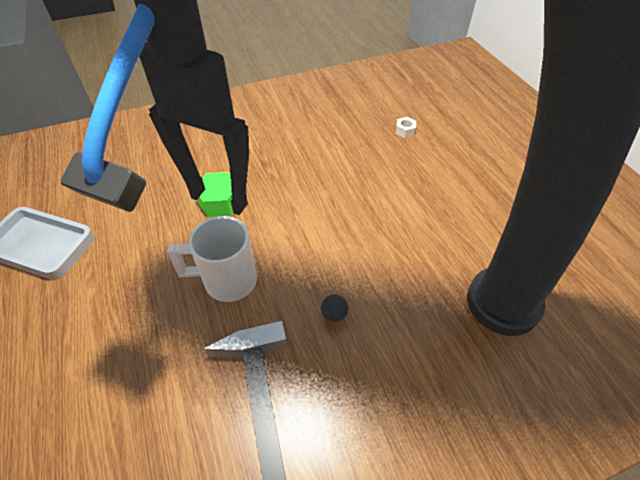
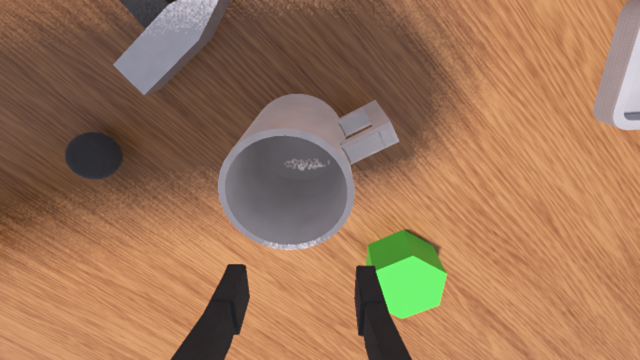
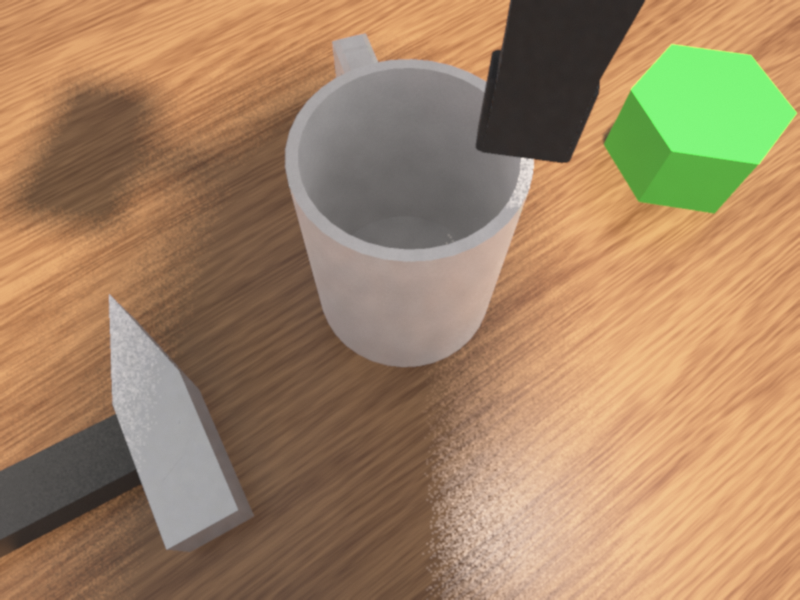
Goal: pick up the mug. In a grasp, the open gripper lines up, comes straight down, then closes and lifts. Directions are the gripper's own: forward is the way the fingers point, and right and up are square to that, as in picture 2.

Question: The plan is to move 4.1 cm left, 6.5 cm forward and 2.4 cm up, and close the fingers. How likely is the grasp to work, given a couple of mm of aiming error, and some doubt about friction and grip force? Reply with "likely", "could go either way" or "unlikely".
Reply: likely
